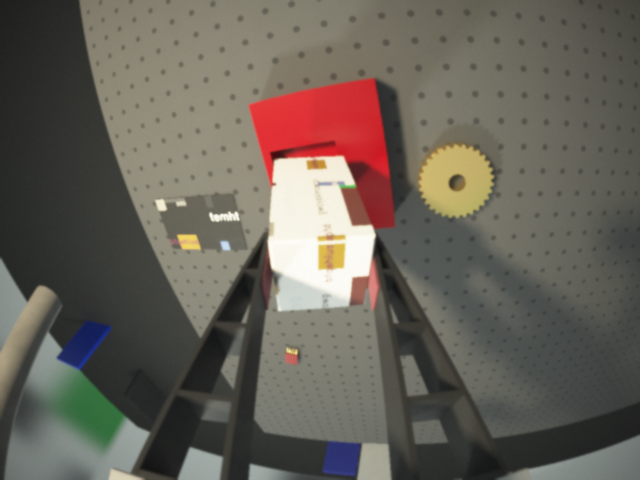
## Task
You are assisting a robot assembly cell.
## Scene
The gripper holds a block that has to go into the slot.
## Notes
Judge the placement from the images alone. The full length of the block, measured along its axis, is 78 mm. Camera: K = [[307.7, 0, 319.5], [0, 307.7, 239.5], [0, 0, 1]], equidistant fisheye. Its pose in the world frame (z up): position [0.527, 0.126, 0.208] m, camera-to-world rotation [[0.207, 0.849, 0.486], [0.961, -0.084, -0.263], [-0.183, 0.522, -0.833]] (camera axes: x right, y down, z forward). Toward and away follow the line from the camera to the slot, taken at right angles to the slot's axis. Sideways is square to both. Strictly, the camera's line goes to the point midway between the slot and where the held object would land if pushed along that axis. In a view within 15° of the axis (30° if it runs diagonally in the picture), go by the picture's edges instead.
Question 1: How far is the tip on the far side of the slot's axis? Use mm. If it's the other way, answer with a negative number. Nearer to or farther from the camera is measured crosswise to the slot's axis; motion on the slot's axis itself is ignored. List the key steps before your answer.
Tip at [309, 187], slot at [308, 177]
Gap along the axis ≈ 17.7 mm
Pushed straight in, it lands at [315, 177]
Its miss has a component of 4.0 px to the near side
Scale that way ≈ 1.39 px/mm
Offset = 4.0 / 1.39 = 2.9 mm
Answer: -2.9
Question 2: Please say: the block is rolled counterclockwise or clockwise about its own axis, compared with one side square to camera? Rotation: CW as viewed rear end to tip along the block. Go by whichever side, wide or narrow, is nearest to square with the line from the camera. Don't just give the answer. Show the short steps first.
Across its tip, its midline runs from [278, 188] to [340, 185]
Square to the camera, that would run from [279, 191] to [340, 182]
So it's rolled about 6° clockwise
Answer: Clockwise
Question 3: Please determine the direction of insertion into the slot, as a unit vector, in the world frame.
[0.00, 0.00, -1.00]
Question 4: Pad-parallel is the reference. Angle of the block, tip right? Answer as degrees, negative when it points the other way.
-5
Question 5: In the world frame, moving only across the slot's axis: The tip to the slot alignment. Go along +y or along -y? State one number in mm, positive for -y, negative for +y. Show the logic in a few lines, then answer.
Move right ≈ -3.5 mm, along [0.66, 0.75, 0.00]
Move to the far side ≈ 2.9 mm, along [0.75, -0.66, 0.00]
y: -3.5 × 0.75 + 2.9 × -0.66 = -4.5 mm
Answer: 4.5
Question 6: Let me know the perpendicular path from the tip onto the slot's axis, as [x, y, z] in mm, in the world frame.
[-0.1, -4.5, 0.0]
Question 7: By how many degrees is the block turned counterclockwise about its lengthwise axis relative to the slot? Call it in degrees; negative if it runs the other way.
-12
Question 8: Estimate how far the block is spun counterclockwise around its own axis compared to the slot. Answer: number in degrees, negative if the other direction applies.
-12
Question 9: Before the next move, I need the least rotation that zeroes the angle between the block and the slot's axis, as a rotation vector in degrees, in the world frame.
[14, -9, 0]
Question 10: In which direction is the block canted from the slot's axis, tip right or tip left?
Left
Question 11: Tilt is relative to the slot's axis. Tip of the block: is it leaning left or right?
Left.
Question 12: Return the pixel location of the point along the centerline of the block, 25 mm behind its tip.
[312, 208]
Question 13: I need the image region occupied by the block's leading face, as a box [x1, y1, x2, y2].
[276, 157, 341, 214]
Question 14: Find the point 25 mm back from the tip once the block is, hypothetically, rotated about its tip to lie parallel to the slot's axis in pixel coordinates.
[299, 204]
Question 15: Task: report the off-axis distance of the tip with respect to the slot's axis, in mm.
4.5 mm
